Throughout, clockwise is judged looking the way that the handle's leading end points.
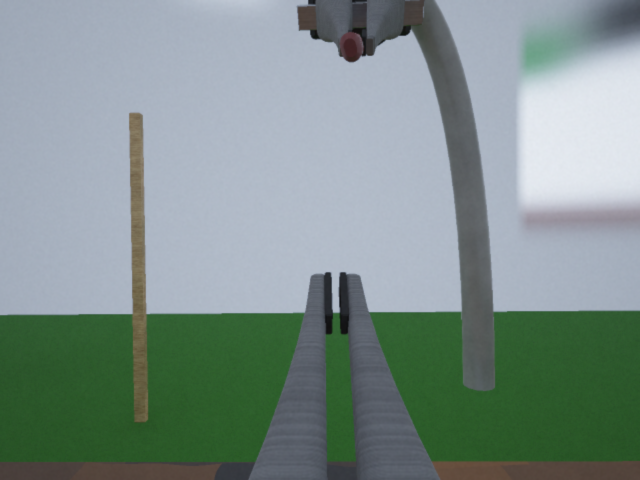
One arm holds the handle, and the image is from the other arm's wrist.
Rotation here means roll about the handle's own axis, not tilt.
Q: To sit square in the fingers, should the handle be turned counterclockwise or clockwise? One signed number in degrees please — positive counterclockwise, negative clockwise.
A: +16
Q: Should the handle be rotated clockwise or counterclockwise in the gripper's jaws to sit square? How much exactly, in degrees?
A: counterclockwise, 16 degrees
